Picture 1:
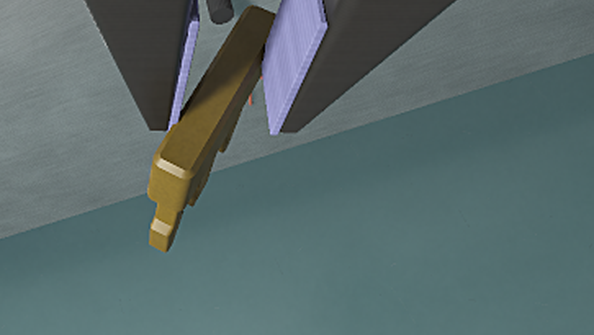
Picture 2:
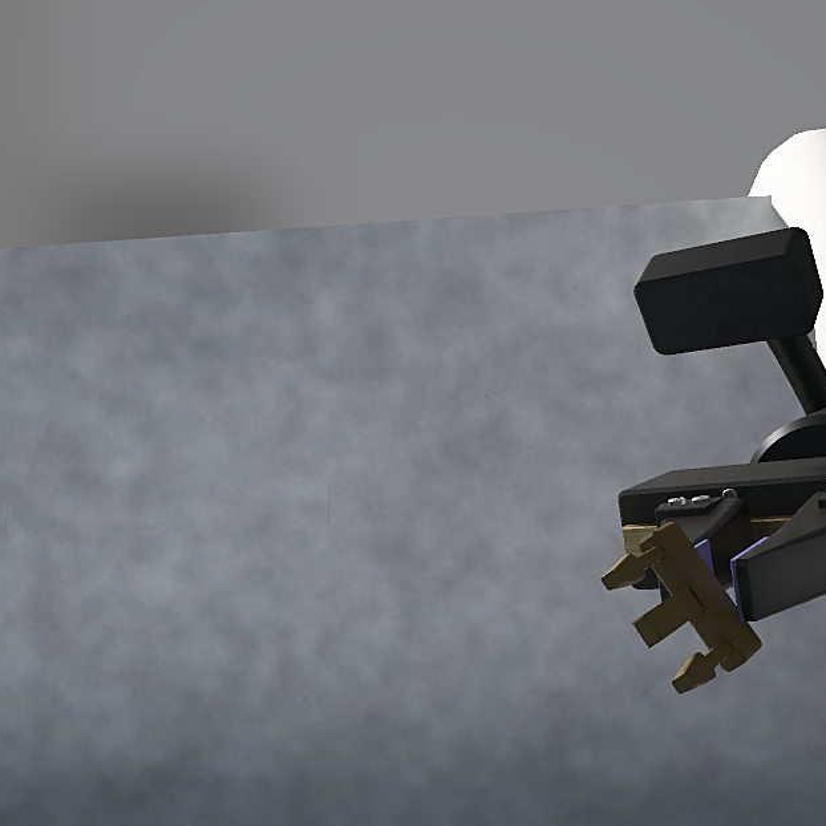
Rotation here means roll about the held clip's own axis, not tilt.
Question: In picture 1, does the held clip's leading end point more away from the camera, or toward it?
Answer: Away

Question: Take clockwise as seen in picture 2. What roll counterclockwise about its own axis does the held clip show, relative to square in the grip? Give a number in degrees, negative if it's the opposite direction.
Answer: 30

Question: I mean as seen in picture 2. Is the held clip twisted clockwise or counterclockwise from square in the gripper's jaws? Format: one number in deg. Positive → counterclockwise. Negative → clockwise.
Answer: 30
